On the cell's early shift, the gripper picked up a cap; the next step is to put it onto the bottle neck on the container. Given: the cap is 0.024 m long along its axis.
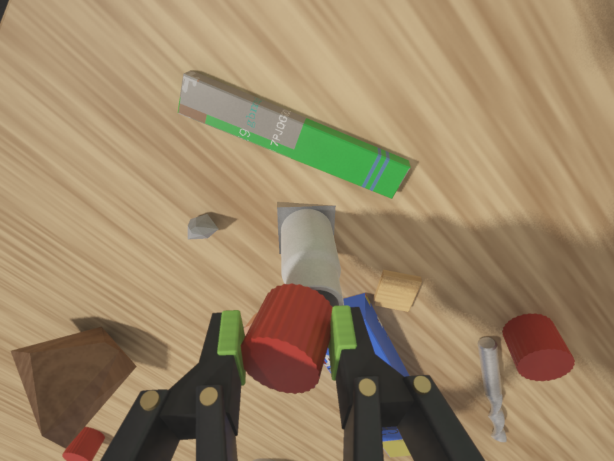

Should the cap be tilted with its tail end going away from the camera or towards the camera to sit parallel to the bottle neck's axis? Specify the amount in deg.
Away, 1°

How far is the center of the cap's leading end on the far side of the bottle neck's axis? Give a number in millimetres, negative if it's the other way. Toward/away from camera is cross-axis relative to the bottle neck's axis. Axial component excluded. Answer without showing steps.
-5.2

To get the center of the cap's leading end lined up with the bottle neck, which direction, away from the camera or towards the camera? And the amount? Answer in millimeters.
Away, 5.2 mm

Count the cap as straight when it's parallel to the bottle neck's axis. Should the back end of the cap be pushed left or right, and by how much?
Right, 19°

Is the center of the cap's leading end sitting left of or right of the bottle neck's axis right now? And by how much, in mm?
Left, 6.2 mm

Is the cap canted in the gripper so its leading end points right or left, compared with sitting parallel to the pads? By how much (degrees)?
Right, 19°
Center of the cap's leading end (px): (299, 311)
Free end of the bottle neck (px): (315, 307)
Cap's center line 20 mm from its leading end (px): (282, 355)
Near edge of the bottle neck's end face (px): (313, 287)
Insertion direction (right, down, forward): [-0.07, -0.56, 0.82]
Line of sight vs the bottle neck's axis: 46°
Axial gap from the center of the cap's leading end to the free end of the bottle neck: 6.3 mm
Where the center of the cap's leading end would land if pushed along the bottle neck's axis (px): (298, 299)
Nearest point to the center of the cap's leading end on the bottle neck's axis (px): (316, 319)
